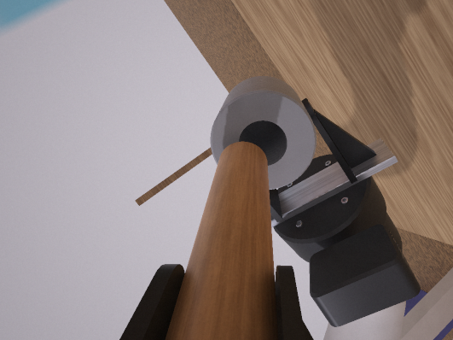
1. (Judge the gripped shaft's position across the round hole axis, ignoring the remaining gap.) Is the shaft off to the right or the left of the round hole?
It's off to the left.

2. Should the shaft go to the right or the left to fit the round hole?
It should go to the right.

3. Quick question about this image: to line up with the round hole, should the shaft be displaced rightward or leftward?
It should be displaced rightward.

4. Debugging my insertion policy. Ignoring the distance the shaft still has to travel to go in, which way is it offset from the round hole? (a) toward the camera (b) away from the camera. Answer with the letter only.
b
